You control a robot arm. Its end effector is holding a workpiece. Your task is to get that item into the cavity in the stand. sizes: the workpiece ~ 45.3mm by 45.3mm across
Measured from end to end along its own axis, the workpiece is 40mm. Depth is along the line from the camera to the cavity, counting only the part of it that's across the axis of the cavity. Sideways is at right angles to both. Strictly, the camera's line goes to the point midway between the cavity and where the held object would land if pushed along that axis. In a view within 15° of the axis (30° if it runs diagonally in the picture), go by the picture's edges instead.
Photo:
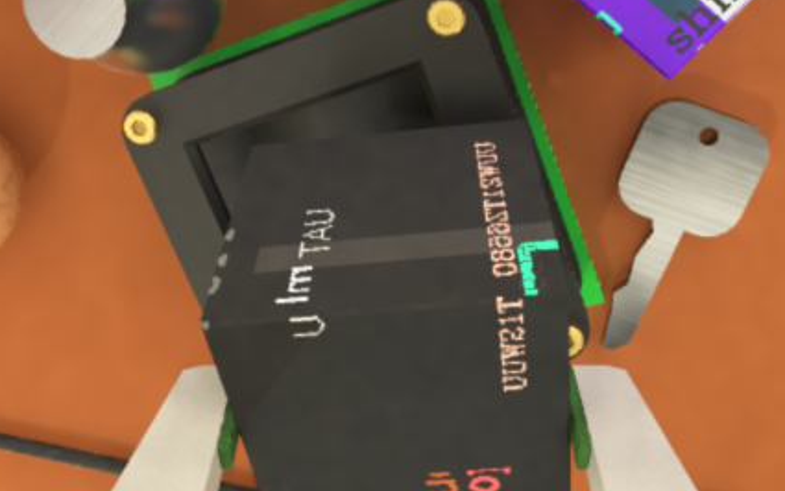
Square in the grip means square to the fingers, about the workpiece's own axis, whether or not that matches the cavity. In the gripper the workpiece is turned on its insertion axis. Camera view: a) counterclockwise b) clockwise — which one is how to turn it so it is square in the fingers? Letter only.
b
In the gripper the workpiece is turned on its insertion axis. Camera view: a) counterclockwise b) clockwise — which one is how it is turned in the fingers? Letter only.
a
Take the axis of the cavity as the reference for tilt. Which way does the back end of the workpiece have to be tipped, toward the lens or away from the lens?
Toward the lens
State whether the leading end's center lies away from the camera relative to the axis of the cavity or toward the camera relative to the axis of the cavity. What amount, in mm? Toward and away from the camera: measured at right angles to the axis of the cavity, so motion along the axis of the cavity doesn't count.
Toward, 7.3 mm
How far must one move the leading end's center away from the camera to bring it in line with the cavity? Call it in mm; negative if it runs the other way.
+7.3
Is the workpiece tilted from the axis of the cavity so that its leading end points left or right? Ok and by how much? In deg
Left, 14 degrees
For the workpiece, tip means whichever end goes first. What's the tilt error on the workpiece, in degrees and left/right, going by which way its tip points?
14° left
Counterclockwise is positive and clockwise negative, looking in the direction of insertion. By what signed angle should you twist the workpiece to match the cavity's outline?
+16°
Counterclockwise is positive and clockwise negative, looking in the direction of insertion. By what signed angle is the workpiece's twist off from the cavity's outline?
-16°
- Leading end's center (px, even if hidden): (403, 235)
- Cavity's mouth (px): (345, 221)
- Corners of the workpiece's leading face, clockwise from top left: (256, 146), (522, 120), (531, 312), (304, 331)
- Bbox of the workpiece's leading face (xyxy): [256, 120, 531, 331]
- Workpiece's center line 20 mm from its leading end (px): (403, 319)
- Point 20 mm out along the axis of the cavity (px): (320, 267)
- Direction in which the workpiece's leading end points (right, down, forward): [0.00, -0.51, 0.86]
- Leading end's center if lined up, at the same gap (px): (333, 243)
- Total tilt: 19 degrees
